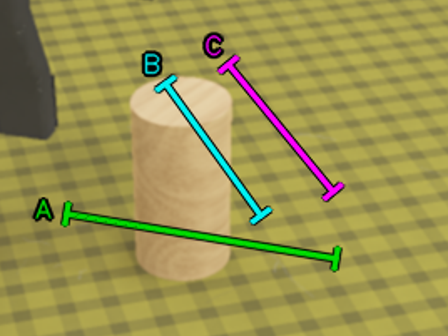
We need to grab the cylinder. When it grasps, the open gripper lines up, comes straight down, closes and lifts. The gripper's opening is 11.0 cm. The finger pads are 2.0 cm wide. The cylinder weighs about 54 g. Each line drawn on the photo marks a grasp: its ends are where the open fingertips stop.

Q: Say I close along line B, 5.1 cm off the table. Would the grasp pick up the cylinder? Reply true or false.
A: true
